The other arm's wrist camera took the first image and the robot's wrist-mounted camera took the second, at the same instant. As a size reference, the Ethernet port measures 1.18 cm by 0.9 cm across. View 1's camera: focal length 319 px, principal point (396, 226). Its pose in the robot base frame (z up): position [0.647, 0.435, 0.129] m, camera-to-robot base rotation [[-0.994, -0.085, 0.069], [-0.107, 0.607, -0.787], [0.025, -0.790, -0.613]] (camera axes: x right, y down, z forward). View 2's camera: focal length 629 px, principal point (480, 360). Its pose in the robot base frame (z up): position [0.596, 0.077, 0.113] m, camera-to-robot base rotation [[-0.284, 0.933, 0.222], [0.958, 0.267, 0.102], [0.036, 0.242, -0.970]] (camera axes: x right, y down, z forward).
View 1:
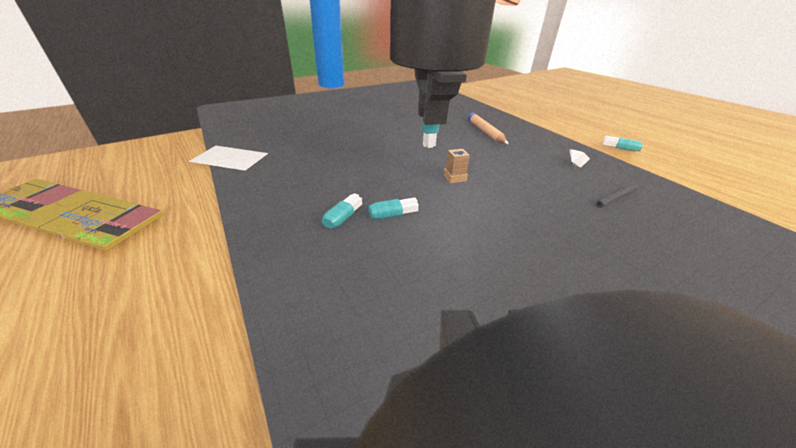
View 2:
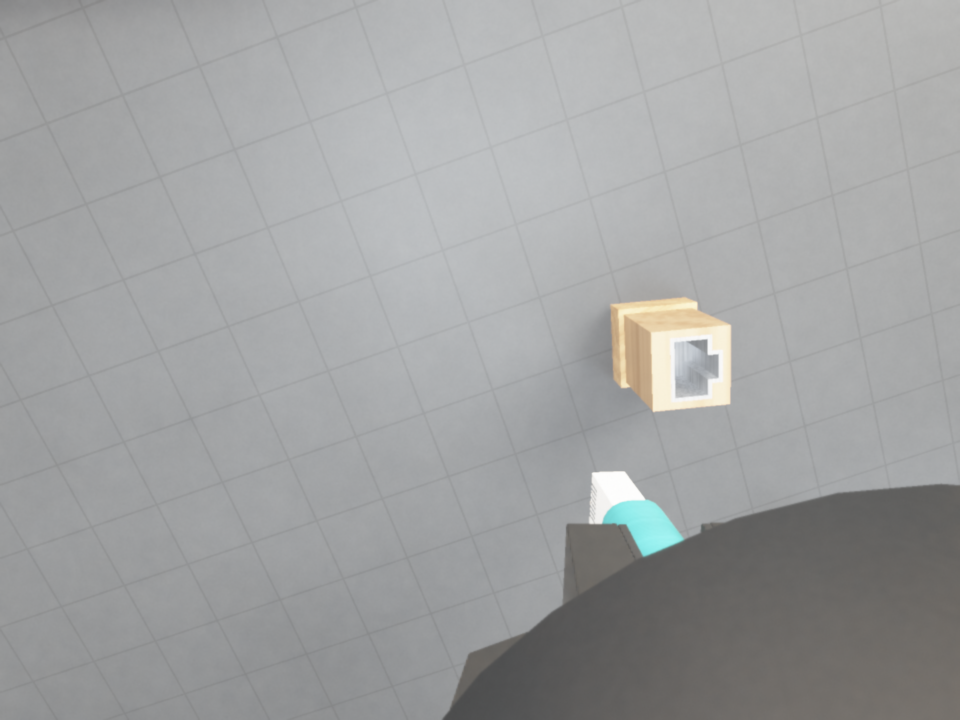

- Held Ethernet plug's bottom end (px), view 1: (429, 145)
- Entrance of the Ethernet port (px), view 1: (458, 152)
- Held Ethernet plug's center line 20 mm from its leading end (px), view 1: (430, 126)
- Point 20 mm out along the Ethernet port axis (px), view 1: (461, 133)
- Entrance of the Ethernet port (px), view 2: (691, 368)
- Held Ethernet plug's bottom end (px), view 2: (606, 497)
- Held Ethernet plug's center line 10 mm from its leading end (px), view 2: (621, 522)
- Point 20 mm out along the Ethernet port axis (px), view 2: (733, 398)
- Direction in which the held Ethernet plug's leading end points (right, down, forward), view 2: [-0.10, -0.26, 0.96]
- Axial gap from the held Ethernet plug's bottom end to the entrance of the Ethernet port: 2.3 mm
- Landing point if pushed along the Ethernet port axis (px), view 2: (603, 492)
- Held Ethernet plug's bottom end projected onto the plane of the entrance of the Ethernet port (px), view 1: (428, 147)
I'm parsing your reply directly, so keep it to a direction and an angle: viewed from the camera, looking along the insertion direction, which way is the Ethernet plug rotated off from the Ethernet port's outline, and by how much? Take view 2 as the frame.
clockwise 6°
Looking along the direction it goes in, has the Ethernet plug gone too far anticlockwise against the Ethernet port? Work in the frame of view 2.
No
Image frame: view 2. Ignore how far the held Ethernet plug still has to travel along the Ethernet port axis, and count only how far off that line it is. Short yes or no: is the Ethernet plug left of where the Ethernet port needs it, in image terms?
Yes
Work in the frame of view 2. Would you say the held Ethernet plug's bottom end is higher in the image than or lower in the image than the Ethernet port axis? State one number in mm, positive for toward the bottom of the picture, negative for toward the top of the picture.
+26.7
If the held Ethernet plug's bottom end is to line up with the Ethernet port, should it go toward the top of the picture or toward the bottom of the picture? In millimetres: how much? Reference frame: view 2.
Up, 26.7 mm
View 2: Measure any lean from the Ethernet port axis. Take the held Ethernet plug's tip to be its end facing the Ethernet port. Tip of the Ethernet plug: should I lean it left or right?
Right.
